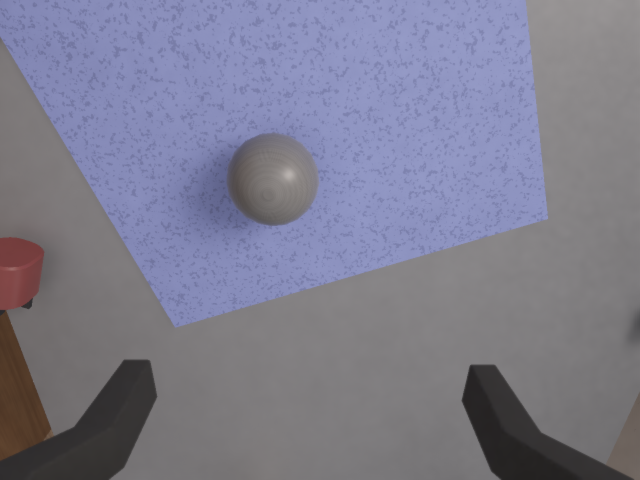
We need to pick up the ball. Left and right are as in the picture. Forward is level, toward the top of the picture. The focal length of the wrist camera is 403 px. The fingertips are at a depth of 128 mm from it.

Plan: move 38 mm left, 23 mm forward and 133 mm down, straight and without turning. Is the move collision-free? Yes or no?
Yes
